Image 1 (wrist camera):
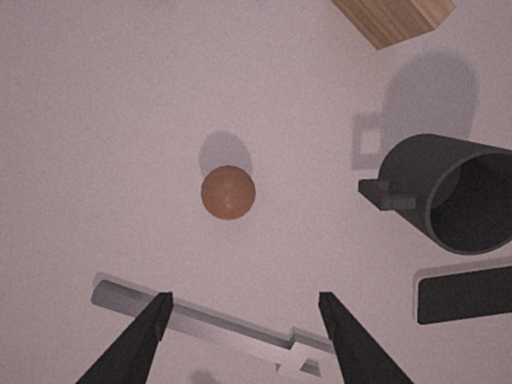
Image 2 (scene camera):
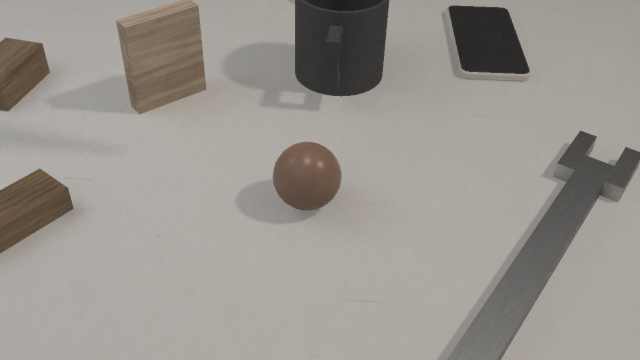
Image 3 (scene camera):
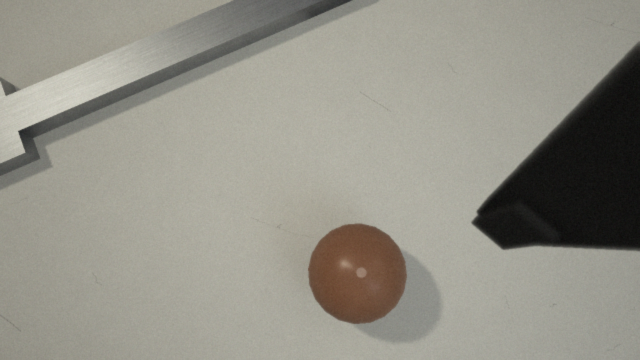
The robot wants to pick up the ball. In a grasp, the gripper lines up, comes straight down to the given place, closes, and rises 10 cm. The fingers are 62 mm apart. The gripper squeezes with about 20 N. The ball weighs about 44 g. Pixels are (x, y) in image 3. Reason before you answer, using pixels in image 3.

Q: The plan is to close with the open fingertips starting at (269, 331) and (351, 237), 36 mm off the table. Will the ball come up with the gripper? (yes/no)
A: Way in: a finger hits the ball at (359, 240).
Answer: no
